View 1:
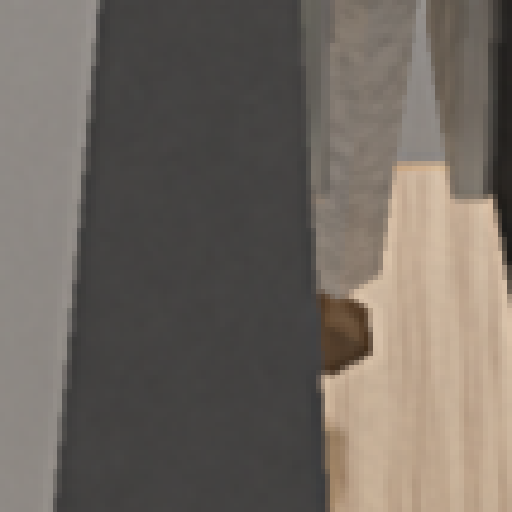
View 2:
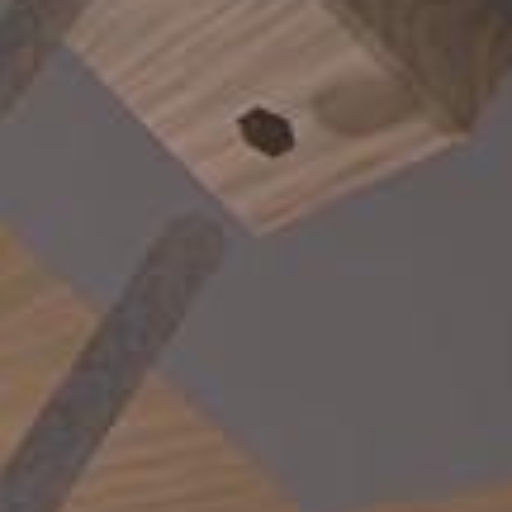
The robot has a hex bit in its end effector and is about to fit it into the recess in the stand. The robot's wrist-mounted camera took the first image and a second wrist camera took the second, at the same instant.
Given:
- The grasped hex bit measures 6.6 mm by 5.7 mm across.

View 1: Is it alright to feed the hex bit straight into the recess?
Yes. It's lined up and straight, so slide it straight in.
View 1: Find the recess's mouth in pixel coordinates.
(330, 331)
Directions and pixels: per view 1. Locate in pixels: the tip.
(337, 255)
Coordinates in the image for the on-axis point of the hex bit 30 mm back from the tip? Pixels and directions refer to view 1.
(356, 65)
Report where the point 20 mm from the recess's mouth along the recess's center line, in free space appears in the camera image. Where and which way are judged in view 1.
(340, 225)
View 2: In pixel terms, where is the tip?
(201, 232)
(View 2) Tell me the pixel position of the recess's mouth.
(266, 132)
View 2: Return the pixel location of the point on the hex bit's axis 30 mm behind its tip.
(54, 452)
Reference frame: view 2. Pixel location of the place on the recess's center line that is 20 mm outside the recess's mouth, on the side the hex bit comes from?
(177, 268)
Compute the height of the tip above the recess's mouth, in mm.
14.8 mm
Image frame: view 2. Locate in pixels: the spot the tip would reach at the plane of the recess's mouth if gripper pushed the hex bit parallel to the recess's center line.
(267, 132)
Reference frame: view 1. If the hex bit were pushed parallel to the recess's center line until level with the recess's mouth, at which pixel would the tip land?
(329, 331)
